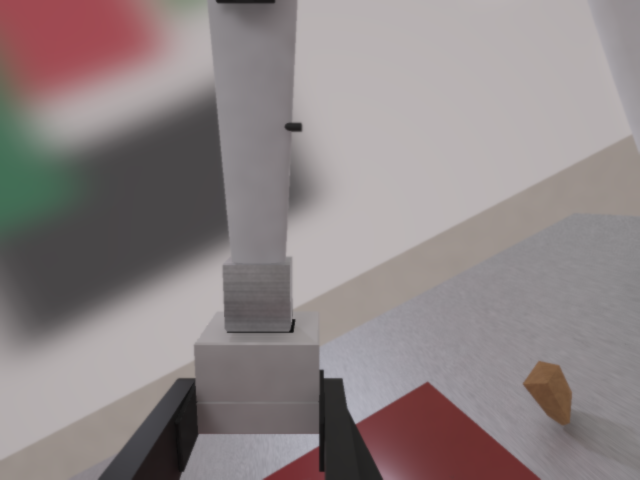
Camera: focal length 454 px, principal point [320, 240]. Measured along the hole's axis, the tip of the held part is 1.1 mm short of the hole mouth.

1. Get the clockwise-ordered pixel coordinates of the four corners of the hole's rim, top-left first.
[234, 318], [295, 318], [293, 333], [226, 333]

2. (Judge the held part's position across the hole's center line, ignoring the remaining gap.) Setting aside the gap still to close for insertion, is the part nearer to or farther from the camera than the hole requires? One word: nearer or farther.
nearer

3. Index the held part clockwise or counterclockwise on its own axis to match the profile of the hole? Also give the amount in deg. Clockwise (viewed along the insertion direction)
0 deg

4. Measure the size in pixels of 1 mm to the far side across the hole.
1.3

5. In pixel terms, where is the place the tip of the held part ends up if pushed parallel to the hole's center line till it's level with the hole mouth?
[260, 328]

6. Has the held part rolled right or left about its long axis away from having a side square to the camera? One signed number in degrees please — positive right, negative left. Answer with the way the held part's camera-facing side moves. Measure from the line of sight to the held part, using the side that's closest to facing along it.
-8

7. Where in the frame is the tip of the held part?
[260, 324]

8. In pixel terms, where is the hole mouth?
[262, 325]

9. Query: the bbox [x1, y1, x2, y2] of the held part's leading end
[226, 318, 291, 331]

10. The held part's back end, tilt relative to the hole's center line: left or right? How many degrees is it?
0 deg

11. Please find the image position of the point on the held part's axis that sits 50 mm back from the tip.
[255, 125]

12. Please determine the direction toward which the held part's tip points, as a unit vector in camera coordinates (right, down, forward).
[0.00, 0.99, 0.17]
